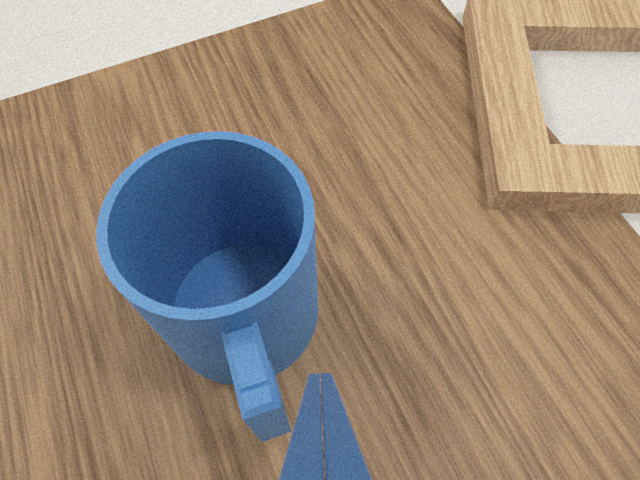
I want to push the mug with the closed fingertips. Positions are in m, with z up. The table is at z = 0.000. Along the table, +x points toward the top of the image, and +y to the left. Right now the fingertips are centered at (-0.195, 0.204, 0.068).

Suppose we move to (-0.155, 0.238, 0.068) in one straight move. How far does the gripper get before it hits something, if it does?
About 0.021 m

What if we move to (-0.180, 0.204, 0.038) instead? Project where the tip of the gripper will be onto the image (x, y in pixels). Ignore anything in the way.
(321, 358)
